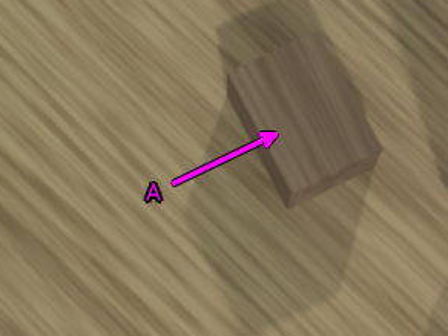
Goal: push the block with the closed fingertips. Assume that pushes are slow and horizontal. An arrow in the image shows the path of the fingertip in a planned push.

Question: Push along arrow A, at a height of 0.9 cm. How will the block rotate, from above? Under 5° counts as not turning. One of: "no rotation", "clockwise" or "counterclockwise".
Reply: no rotation
